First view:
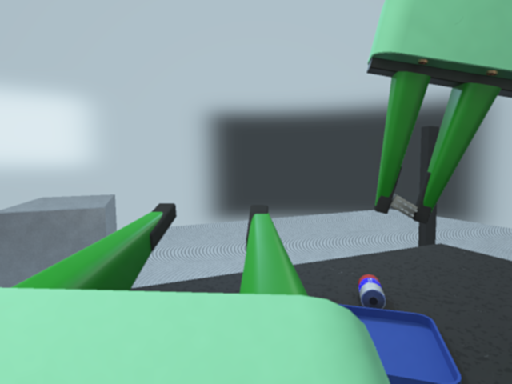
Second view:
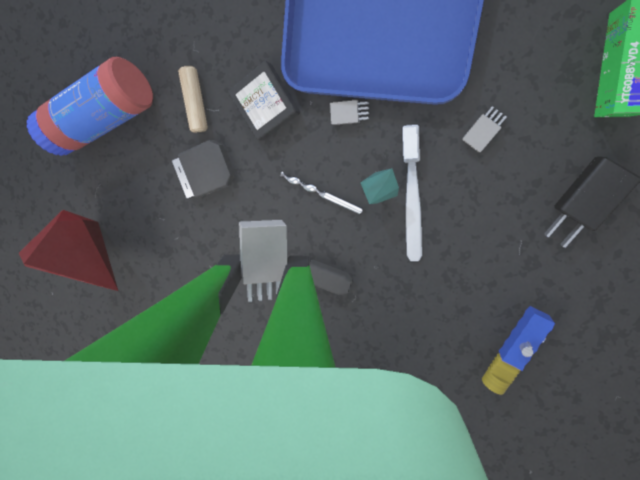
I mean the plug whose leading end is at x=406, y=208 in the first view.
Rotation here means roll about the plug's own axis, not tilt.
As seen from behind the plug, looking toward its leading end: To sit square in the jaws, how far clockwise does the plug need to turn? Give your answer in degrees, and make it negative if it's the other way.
18.3
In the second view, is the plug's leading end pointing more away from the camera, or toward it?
away
